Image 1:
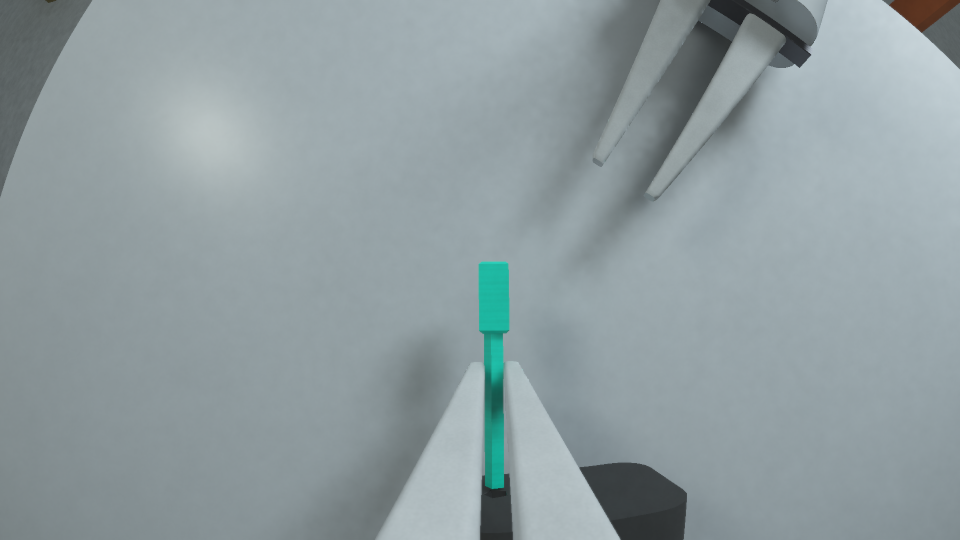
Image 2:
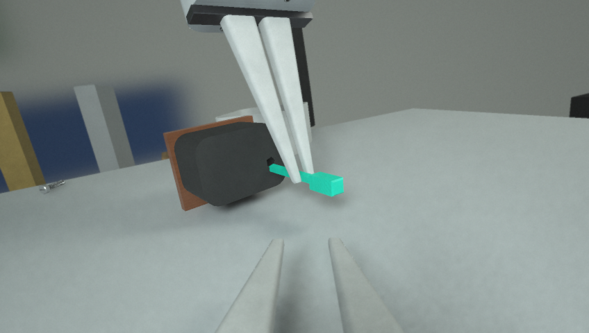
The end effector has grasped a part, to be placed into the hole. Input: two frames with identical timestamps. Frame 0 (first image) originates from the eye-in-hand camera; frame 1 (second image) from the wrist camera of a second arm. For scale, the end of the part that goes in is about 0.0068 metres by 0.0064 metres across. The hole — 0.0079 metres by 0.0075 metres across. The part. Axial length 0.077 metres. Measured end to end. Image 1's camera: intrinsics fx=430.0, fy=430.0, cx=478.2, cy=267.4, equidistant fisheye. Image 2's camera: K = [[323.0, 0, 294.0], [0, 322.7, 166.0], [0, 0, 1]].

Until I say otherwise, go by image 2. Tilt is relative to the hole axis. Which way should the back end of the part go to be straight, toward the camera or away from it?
Away from the camera, by 1.5°.

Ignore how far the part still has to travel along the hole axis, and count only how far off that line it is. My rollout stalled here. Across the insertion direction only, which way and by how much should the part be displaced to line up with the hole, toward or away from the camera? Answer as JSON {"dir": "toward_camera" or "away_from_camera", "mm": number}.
{"dir": "toward_camera", "mm": 2.2}

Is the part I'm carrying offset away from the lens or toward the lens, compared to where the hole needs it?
It's offset away from the lens.

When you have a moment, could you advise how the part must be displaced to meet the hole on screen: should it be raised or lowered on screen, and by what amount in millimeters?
Raised, 4.4 mm

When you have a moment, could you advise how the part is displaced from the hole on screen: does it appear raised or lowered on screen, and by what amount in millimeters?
Lowered, 4.4 mm
